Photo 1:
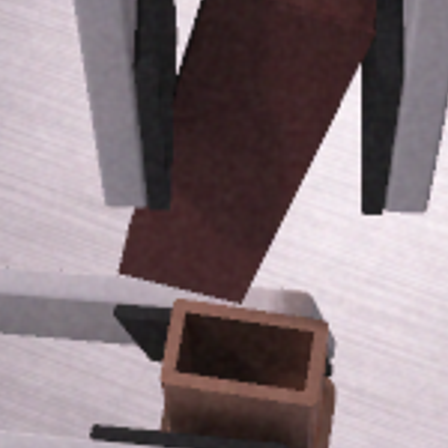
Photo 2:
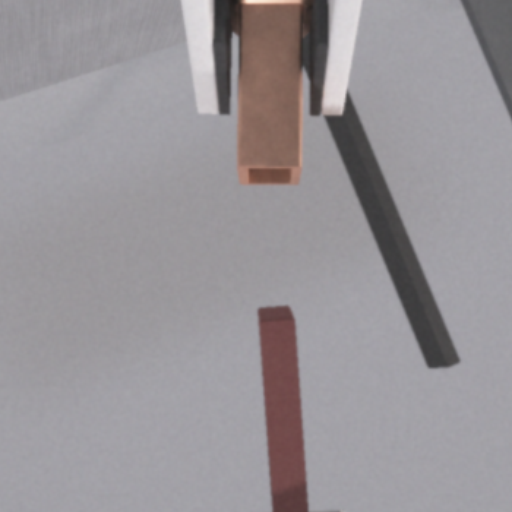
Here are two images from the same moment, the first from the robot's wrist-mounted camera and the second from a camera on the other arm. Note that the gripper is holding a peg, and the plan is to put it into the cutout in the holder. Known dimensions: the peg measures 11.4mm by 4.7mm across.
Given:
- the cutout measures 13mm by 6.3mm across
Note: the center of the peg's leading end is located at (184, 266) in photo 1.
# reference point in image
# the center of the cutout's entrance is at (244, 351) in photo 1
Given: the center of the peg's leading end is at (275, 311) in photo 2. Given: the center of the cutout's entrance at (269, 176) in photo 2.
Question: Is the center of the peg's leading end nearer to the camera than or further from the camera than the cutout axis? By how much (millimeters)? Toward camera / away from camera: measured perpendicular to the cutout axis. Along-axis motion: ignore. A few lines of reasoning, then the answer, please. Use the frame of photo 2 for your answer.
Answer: Photo 2: tip at (275, 311), cutout at (269, 176)
Photo 1: tip at (184, 266), cutout at (244, 351)
Let g be the gap along the axis, d the offset away from photo 2's camera, and s the offset to the right in photo 2
s ≈ 1.0 mm
In photo 2 it looks 18.6 mm out along the axis: 0.99 g + 0.17 d = 18.6
In photo 1 it looks -5.1 mm across the axis (right is positive): 0.98 d + 0.2 s = -5.1
Solving: g = 19.7 mm, d = -5.4 mm
Answer: nearer, 5.4 mm
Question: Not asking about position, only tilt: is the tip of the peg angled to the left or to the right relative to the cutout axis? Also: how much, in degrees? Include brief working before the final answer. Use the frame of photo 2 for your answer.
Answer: Tip at (275, 311)
20 mm back along its center line: (285, 454)
If it were straight, that would be at (273, 460)
The difference has a component of 11.9 px to the right
At about 7.32 px/mm, that's 11.9 / 7.32 = 1.6 mm
Its rear end leans asin(1.6 / 20) = 5° that way, so its tip points to the left
Answer: left, 5°
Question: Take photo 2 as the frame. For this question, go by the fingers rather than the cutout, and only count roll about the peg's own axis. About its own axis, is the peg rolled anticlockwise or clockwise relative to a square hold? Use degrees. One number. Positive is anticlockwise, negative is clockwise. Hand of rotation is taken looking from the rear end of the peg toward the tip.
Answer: -10
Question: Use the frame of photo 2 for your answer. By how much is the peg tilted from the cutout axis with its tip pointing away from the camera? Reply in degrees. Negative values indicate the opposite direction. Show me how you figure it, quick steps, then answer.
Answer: If it were straight, the peg would be seen about 88° from end-on
It's seen about 99° from end-on
Its rear end leans 99 - 88 = 11° further from the camera, so its tip points nearer to the camera
Answer: -11
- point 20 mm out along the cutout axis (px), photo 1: (241, 285)
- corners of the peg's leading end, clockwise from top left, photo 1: (128, 228), (250, 258), (240, 305), (117, 275)
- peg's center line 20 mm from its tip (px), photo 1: (222, 173)
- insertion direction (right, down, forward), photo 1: [0.01, 0.28, 0.96]
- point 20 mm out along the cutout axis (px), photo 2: (267, 314)
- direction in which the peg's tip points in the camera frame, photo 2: [-0.07, -0.99, -0.07]
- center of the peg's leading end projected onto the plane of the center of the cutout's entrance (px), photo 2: (276, 169)
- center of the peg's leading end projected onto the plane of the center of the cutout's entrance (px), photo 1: (192, 333)
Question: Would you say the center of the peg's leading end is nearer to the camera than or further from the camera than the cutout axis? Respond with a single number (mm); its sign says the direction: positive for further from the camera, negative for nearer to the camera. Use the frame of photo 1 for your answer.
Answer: 2.3
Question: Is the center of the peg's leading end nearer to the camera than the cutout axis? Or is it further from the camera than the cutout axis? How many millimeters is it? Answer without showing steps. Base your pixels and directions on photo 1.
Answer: further, 2.3 mm
